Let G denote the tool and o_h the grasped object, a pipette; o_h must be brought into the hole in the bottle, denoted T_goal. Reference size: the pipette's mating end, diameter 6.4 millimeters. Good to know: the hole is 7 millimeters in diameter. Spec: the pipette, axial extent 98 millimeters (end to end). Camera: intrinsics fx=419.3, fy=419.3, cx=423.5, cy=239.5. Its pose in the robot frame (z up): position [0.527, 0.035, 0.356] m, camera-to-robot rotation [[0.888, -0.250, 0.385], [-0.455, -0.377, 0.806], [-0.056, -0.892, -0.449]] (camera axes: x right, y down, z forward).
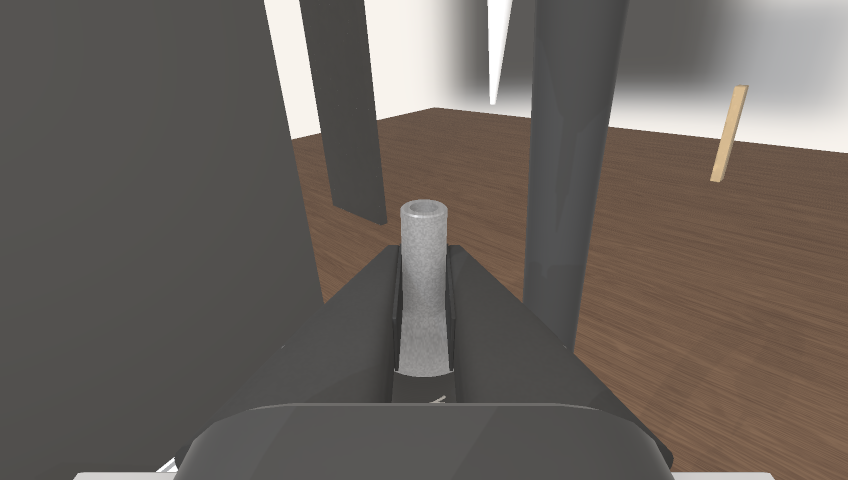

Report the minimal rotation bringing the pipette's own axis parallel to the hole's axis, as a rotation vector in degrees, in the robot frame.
[0, 0, 0]
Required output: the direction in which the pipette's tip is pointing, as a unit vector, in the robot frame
[-0.05, 0.02, -1.00]
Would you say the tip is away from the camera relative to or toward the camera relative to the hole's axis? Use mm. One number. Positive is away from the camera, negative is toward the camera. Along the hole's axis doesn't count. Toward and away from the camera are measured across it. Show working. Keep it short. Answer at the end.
Tip at (492,104), hole at (424,207)
Gap along the axis ≈ 23.6 mm
Pushed straight in, it lands at (485,201)
Its miss has a component of 7.9 px away from the camera
Scale that way ≈ 1.47 px/mm
Offset = 7.9 / 1.47 = 5.4 mm
Answer: +5.4
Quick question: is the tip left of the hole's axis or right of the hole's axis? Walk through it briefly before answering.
Tip at (492,104), hole at (424,207)
Gap along the axis ≈ 23.6 mm
Pushed straight in, it lands at (485,201)
Its miss has a component of 61.7 px right
Scale that way ≈ 4.04 px/mm
Offset = 61.7 / 4.04 = 15.3 mm
Answer: right
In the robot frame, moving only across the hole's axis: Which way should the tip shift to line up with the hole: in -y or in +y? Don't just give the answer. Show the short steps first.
Move right ≈ -15.3 mm, along [0.85, -0.53, -0.06]
Move away from the camera ≈ -5.4 mm, along [0.53, 0.85, -0.01]
y: -15.3 × -0.53 + -5.4 × 0.85 = 3.5 mm
Answer: +y
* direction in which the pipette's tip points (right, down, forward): [0.00, 0.90, 0.44]
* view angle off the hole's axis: 68 degrees
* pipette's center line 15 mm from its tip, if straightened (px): (497,30)
